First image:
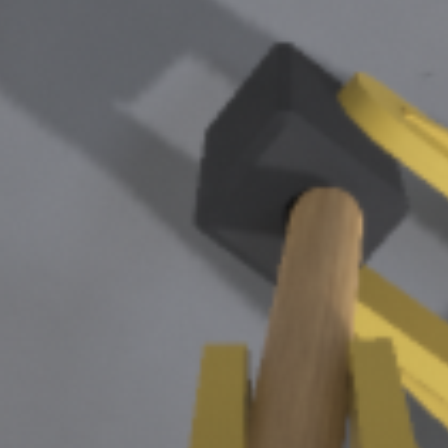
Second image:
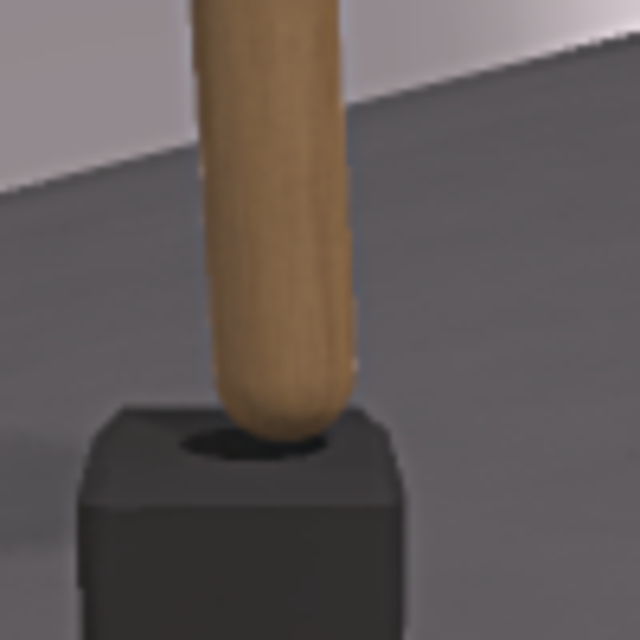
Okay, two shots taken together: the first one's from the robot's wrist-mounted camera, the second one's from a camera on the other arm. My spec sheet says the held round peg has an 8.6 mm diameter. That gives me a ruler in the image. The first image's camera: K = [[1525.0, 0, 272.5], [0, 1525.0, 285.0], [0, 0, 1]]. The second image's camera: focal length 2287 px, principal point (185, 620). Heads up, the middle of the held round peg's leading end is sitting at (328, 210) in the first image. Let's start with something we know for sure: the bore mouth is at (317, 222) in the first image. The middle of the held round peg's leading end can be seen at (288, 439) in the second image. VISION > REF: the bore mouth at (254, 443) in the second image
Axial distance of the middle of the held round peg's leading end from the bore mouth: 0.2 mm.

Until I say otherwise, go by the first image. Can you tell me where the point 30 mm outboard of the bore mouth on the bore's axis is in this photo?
(325, 323)

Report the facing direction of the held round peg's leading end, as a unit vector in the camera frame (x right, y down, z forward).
[0.08, -0.39, 0.92]

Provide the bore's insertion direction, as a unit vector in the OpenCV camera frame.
[0.00, -0.38, 0.92]

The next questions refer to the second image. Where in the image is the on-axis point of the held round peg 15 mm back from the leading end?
(274, 184)

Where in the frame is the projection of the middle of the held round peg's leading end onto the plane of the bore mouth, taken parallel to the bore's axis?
(288, 443)

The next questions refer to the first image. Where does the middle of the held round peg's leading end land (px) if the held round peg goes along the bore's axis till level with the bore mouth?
(328, 210)

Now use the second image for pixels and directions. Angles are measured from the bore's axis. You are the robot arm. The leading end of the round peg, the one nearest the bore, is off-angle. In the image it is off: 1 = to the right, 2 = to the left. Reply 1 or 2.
1

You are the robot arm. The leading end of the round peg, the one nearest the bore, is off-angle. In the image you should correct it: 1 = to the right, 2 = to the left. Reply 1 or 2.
2

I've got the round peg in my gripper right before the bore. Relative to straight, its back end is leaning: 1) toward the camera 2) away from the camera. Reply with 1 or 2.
2

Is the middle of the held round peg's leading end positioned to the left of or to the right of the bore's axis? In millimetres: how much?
2.1 mm right

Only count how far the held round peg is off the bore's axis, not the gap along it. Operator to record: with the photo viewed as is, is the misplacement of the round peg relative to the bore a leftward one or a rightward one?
Rightward
